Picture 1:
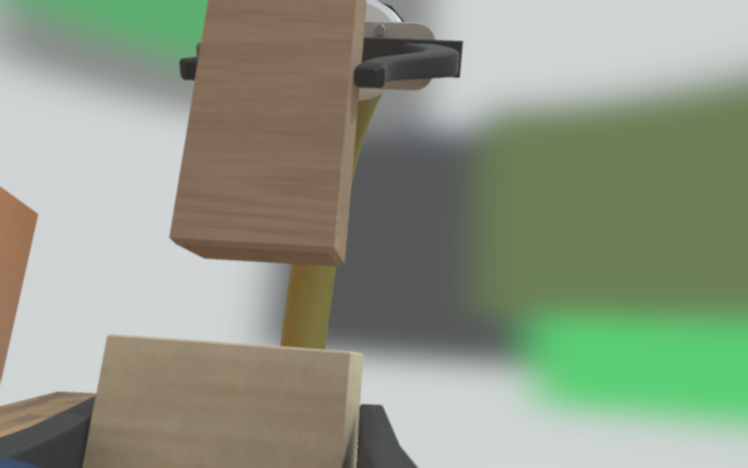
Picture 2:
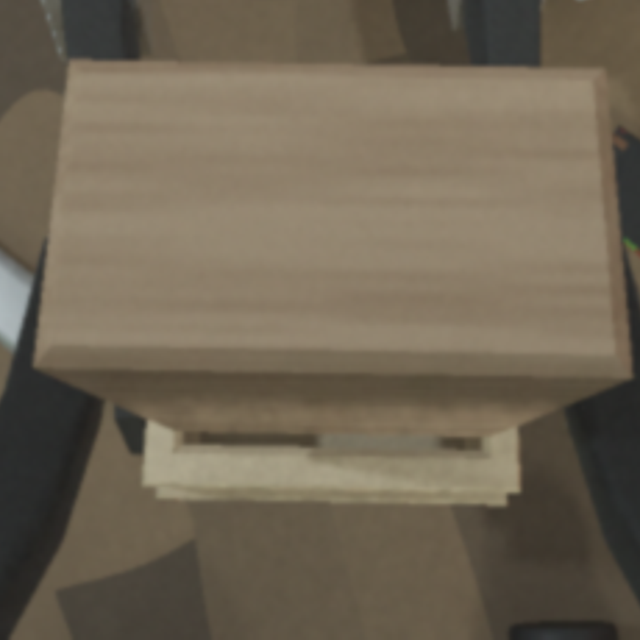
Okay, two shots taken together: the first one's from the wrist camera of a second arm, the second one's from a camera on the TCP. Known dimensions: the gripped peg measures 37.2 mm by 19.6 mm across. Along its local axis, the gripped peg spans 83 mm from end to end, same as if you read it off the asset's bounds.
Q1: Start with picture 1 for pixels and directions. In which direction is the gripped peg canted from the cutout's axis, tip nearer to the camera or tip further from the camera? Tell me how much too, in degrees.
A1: 0.0°
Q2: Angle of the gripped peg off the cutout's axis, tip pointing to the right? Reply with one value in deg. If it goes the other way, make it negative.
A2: +0.1
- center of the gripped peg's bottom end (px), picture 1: x=261, y=256
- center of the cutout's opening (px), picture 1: x=250, y=344
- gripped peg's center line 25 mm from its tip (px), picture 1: x=273, y=157
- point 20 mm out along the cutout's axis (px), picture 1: x=260, y=258
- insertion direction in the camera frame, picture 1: [-0.07, 0.97, -0.23]
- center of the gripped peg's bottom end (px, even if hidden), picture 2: x=333, y=345
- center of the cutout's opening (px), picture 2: x=333, y=355
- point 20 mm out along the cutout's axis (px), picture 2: x=333, y=339
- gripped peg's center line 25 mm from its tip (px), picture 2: x=333, y=319
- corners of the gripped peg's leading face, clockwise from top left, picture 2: x=195, y=268, x=473, y=273, x=478, y=425, x=185, y=420
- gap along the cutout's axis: 20.7 mm
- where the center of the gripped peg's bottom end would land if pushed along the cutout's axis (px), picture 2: x=333, y=361
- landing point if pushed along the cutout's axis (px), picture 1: x=250, y=344
